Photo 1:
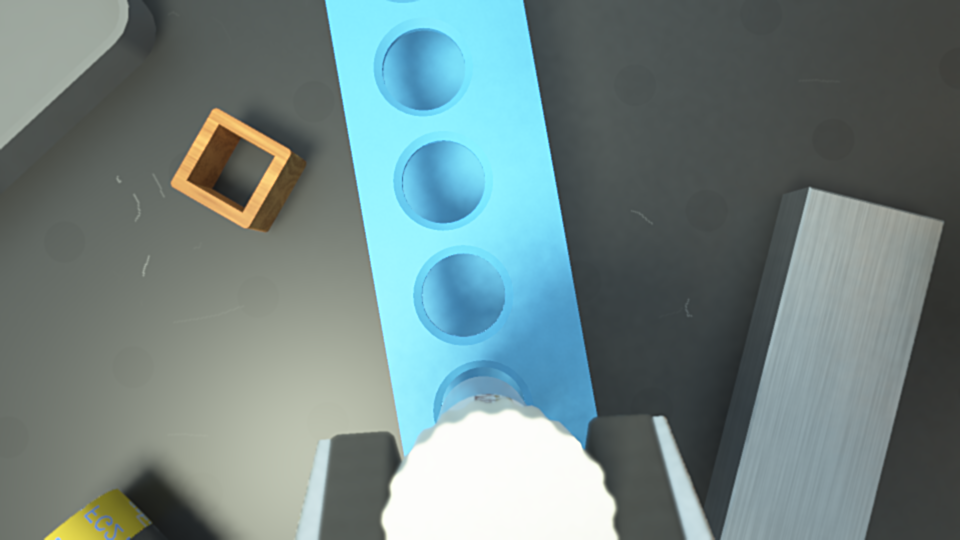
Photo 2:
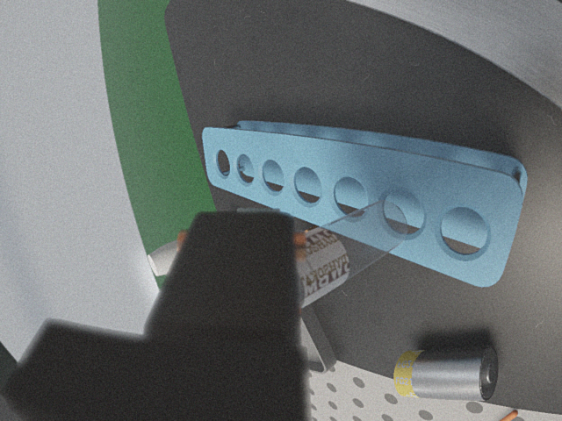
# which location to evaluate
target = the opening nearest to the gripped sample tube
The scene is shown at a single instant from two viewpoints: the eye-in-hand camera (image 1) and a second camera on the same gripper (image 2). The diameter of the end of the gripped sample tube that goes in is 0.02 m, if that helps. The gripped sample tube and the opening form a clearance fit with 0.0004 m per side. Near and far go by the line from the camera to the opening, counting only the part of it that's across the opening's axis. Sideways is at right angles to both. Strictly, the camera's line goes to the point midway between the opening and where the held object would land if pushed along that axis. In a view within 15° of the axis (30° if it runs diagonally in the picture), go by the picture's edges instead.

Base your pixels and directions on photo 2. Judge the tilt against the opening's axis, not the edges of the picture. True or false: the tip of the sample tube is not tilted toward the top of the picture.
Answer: True

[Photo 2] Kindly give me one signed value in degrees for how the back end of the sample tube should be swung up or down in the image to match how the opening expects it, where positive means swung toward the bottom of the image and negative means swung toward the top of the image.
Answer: +3.9°

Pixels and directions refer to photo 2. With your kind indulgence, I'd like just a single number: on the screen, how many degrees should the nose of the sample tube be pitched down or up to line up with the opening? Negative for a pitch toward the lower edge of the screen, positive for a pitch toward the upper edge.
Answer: +3.9°
